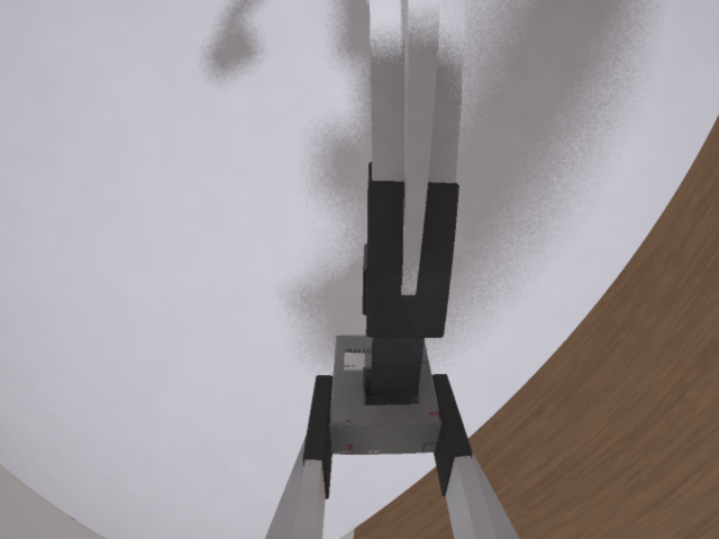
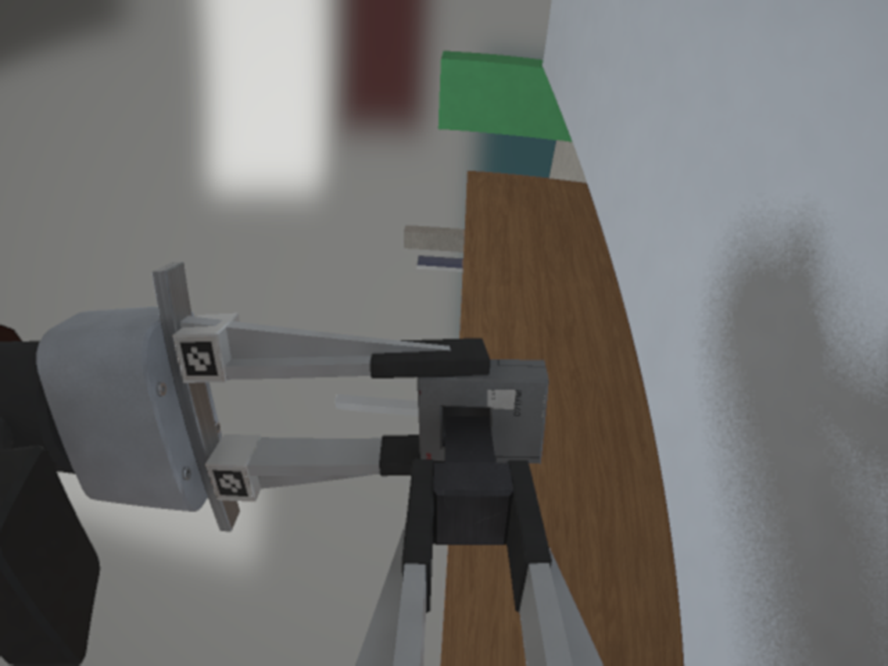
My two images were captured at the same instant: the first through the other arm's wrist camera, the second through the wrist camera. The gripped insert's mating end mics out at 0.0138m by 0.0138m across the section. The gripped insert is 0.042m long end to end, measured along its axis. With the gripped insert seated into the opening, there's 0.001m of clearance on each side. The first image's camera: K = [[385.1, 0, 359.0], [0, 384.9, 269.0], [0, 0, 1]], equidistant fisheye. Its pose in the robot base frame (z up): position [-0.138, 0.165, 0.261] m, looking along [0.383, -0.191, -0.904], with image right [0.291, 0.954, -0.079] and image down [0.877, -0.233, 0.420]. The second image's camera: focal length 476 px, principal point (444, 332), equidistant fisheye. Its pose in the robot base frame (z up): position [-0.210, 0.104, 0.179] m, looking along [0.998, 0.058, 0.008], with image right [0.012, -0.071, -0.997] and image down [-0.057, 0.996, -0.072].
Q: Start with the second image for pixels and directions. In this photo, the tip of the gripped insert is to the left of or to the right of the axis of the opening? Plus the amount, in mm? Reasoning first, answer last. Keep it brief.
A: Tip at (466, 433), opening at (465, 429)
Gap along the axis ≈ 1.2 mm
Pushed straight in, it lands at (466, 431)
Its miss has a component of 1.2 px to the right
Scale that way ≈ 3.07 px/mm
Offset = 1.2 / 3.07 = 0.4 mm
Answer: 0.4 mm right
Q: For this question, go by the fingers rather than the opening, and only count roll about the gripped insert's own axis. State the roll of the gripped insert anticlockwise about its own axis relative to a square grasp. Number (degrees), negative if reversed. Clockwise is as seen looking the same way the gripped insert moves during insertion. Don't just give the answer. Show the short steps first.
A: Across its tip, its midline runs from (447, 433) to (485, 433)
Square in the fingers, that would run from (447, 433) to (485, 433)
So it's rolled about 0°
Answer: 0
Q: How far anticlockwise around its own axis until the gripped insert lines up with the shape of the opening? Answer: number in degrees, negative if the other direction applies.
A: 2
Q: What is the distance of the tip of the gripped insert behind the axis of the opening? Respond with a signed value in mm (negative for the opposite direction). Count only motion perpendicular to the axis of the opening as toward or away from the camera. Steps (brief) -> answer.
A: The second image: tip at (466, 433), opening at (465, 429)
The first image: tip at (393, 381), opening at (390, 384)
Let g be the gap along the axis, d the offset away from the second image's camera, and s the offset to the right in the second image
s ≈ 0.4 mm
In the second image it looks 1.4 mm out along the axis: 0.53 g + 0.85 d = 1.4
In the first image it looks 1.1 mm out along the axis: 0.7 g + 0.02 d + 0.72 s = 1.1
Solving: g = 1.1 mm, d = 0.9 mm
Answer: 0.9
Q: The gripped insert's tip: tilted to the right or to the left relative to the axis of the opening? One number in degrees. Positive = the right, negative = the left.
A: -5
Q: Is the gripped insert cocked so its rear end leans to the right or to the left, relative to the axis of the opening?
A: Right
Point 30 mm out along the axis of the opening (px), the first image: (396, 305)
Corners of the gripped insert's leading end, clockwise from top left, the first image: (373, 368), (411, 369), (414, 394), (373, 394)
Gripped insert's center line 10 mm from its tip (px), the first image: (395, 355)
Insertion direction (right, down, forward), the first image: [0.00, 0.88, 0.48]
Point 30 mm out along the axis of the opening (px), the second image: (459, 486)
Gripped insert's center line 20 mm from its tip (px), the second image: (468, 470)
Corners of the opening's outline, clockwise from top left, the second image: (441, 407), (490, 408), (489, 449), (442, 447)
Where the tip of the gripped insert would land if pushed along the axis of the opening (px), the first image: (393, 383)
